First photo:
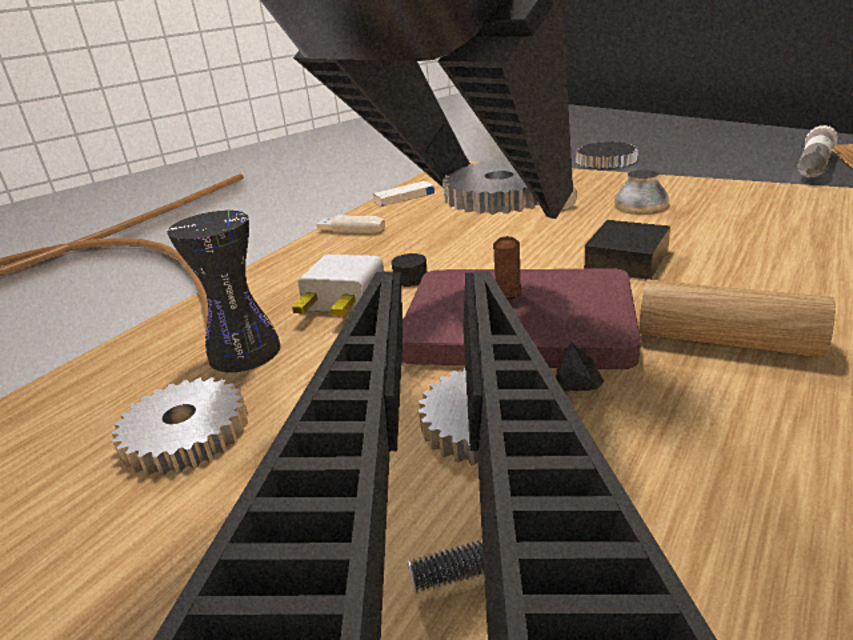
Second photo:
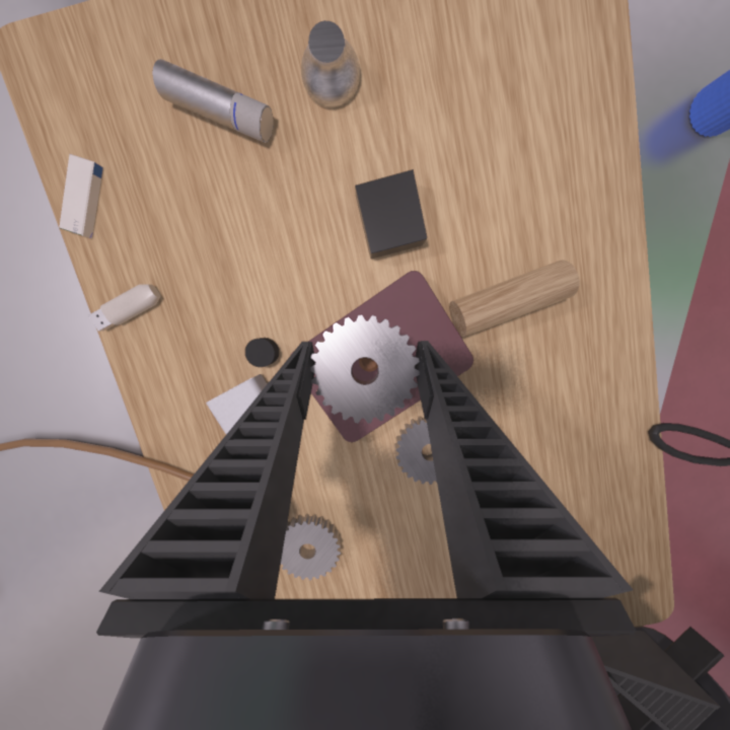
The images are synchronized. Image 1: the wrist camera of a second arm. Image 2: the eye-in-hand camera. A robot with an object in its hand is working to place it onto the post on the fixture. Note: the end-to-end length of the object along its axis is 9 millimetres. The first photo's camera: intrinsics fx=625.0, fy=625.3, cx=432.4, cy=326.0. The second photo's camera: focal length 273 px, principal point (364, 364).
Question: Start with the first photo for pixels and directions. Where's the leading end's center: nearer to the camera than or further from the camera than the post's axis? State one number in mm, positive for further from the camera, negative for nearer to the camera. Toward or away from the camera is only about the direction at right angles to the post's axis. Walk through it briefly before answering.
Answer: Leading end at (499, 195), post at (506, 239)
Gap along the axis ≈ 21.4 mm
Pushed straight on, it lands at (501, 238)
Its miss has a component of 1.2 px further from the camera
Scale that way ≈ 0.8 px/mm
Offset = 1.2 / 0.8 = 1.5 mm
=> 1.5
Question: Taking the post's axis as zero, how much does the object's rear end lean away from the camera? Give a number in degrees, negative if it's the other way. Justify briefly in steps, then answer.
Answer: Leading end at (499, 195)
10 mm back along its center line: (498, 173)
If it were straight, that would be at (498, 173)
The difference has a component of 0.0 px further from the camera
At about 0.64 px/mm, that's 0.0 / 0.64 = 0.0 mm
Its rear end leans asin(0.0 / 10) = 0° that way
=> 0
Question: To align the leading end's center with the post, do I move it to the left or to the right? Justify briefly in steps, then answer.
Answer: Leading end at (499, 195), post at (506, 239)
Gap along the axis ≈ 21.4 mm
Pushed straight on, it lands at (501, 238)
Its miss has a component of 4.7 px to the left
Scale that way ≈ 2.13 px/mm
Offset = 4.7 / 2.13 = 2.2 mm
=> Right
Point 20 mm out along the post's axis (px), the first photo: (504, 198)
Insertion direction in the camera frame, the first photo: [0.09, 0.87, 0.49]
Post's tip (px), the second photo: (369, 361)
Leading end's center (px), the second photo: (364, 367)
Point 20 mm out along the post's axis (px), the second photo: (370, 366)
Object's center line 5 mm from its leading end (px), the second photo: (364, 369)
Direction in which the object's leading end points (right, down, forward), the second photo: [0.00, -0.15, 0.99]
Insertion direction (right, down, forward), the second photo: [0.00, -0.15, 0.99]
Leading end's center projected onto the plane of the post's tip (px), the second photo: (364, 362)
